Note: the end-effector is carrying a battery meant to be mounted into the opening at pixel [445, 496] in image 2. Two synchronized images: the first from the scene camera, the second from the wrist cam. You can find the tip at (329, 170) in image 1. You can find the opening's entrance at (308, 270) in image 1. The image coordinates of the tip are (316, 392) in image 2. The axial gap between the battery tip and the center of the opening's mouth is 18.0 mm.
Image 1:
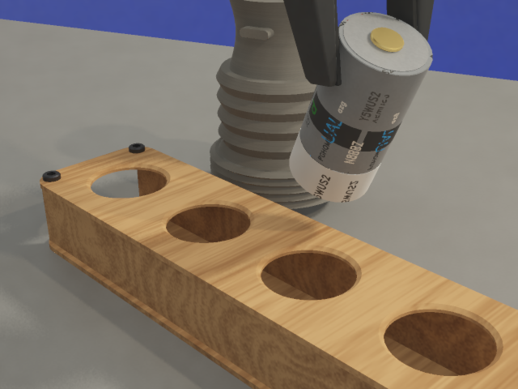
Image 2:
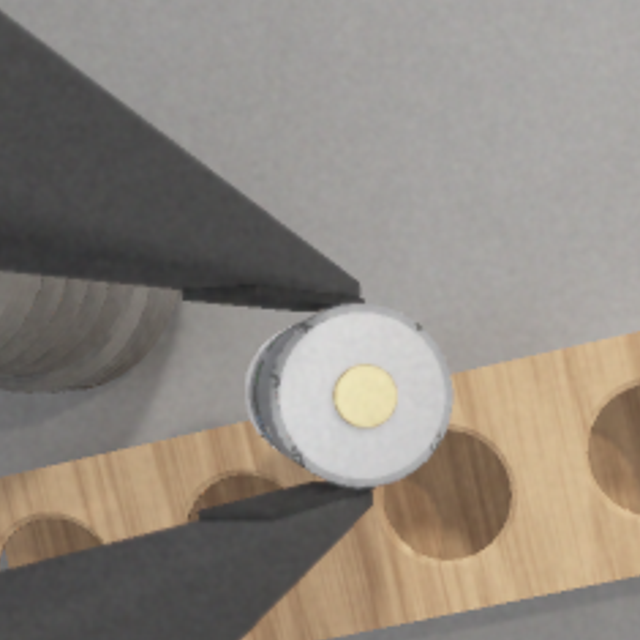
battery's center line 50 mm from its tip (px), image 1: (386, 41)
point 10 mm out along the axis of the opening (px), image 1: (309, 240)
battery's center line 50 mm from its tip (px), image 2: (364, 396)
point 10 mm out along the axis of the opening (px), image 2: (435, 502)
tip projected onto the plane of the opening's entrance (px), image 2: (344, 390)
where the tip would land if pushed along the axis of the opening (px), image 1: (328, 222)
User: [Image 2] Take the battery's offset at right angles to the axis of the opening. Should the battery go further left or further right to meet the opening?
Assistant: right
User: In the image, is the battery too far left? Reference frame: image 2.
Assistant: Yes
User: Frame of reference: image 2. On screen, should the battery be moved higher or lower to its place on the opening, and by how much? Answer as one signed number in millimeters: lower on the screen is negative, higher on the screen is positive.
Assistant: -21.8 mm
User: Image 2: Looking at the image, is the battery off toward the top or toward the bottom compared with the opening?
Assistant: It's off toward the top of the image.
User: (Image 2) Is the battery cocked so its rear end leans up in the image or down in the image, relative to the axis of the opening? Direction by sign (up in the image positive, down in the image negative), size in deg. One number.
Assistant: 1
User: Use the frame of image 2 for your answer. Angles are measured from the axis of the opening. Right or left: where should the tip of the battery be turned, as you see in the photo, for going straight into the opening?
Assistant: right
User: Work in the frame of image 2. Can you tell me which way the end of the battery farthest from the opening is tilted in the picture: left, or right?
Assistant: Right
